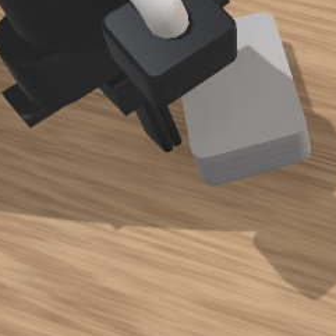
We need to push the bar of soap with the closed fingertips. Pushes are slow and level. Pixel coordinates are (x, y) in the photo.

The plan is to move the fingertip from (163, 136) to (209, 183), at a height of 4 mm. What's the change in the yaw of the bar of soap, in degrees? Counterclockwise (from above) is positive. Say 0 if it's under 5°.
8
